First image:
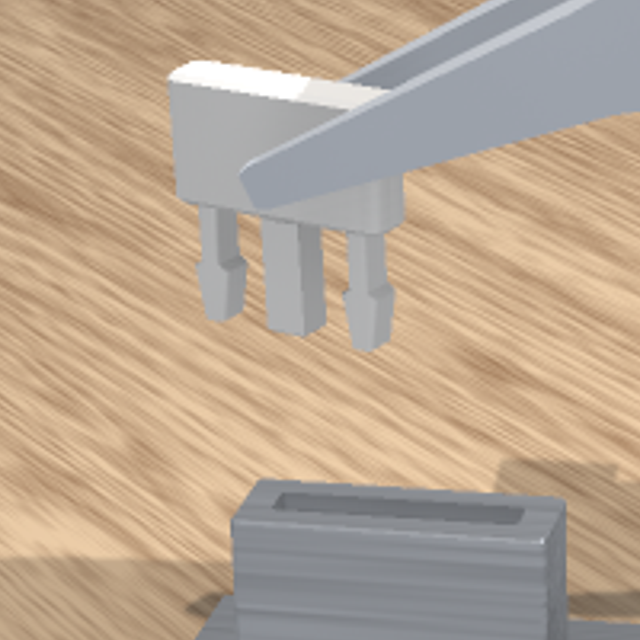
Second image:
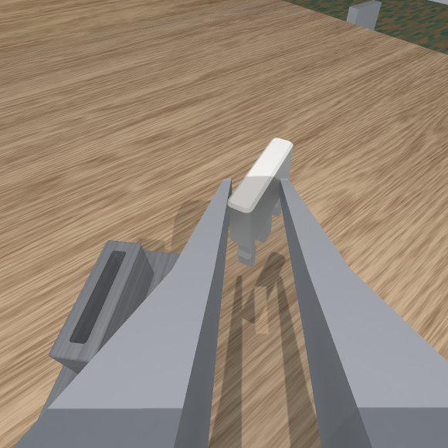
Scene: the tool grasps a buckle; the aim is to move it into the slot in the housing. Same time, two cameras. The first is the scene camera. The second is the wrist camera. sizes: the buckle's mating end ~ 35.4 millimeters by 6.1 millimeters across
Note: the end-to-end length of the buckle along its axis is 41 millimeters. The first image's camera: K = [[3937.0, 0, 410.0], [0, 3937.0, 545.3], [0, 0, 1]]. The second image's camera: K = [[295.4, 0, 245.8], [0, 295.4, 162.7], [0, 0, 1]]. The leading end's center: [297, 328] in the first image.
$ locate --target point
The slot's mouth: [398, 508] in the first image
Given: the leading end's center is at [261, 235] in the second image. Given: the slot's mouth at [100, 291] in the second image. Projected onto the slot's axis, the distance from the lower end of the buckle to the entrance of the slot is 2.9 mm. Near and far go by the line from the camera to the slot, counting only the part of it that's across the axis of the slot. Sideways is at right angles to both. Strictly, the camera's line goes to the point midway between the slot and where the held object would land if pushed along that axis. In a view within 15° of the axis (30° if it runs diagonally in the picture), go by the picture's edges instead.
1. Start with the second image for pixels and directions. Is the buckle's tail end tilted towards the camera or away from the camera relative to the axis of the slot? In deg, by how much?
away, 1°
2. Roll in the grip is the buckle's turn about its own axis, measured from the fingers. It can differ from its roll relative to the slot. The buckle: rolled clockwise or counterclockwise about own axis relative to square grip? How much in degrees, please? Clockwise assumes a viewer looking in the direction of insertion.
clockwise, 27°
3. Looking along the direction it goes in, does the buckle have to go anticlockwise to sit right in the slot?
Yes
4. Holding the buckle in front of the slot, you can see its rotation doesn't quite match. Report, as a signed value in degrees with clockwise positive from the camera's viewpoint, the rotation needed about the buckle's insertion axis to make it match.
-21 degrees
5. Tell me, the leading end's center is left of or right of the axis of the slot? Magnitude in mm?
right, 68.4 mm
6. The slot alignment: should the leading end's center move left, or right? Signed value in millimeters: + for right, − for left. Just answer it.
-68.4
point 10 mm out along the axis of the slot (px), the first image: [396, 443]
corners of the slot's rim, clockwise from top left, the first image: [282, 491], [526, 507], [517, 525], [270, 509]
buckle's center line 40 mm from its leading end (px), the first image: [281, 84]
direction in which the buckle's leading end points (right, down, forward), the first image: [0.05, 0.91, 0.41]
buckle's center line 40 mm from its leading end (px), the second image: [263, 169]
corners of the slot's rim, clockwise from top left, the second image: [112, 250], [126, 251], [85, 344], [68, 341]
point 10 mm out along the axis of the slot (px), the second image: [91, 280]
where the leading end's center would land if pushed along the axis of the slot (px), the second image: [261, 238]
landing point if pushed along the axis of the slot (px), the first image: [298, 346]
